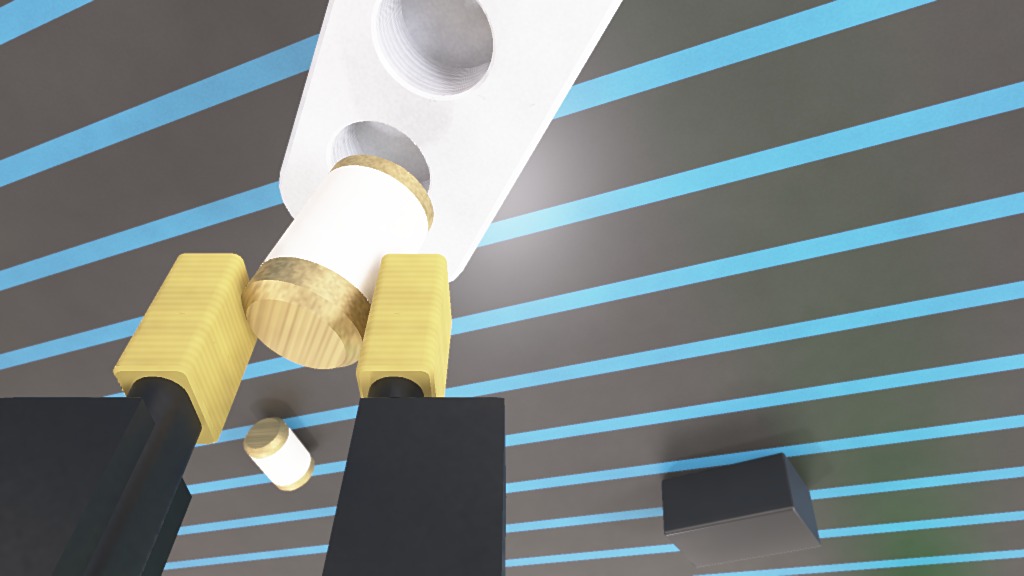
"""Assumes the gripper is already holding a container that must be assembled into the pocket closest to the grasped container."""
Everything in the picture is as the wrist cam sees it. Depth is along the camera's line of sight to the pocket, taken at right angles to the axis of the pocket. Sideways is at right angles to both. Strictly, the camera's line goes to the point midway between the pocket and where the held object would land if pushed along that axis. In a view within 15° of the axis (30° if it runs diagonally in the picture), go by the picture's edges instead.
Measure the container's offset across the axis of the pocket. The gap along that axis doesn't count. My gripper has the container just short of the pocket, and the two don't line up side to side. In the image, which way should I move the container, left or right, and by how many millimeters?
Left, 3.5 mm
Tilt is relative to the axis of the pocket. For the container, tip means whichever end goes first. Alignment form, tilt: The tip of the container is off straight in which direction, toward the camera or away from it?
The tip is off straight by 8° toward the camera.
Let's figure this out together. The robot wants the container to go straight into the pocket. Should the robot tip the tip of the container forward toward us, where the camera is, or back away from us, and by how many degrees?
Back away from us, 8 degrees.
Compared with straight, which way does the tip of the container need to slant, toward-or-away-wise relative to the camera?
Away from the camera
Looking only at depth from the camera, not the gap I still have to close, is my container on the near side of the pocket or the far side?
It's on the near side.
